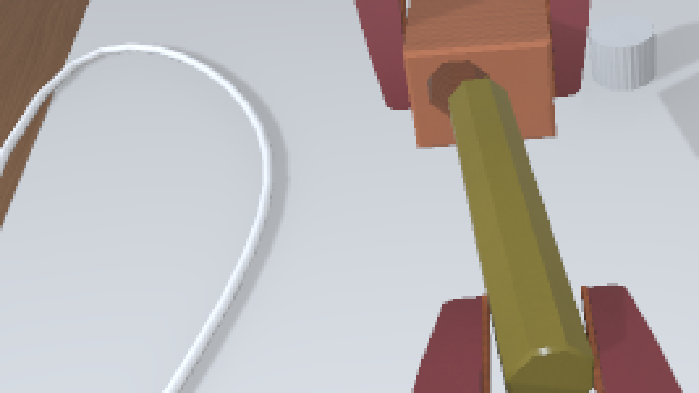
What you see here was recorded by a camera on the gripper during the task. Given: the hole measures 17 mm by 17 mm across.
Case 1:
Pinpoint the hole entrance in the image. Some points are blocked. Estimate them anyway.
(459, 89)
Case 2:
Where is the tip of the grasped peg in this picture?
(478, 103)
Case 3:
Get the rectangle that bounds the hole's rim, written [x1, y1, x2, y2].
[427, 60, 491, 117]
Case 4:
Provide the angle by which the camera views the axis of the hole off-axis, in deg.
28 deg
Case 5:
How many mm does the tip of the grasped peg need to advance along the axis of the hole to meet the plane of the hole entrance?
12.6 mm
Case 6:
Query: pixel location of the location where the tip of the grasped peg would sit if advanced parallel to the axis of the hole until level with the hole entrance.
(478, 81)
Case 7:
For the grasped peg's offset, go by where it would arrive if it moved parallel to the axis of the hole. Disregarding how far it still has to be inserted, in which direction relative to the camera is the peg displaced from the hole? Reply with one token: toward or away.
toward
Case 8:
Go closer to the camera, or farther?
Farther.
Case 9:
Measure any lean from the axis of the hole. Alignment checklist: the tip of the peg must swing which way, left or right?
right
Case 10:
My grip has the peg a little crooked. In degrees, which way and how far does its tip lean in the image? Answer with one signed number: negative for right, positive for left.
7°
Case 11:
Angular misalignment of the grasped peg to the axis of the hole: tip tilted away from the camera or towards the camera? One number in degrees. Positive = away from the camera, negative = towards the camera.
1
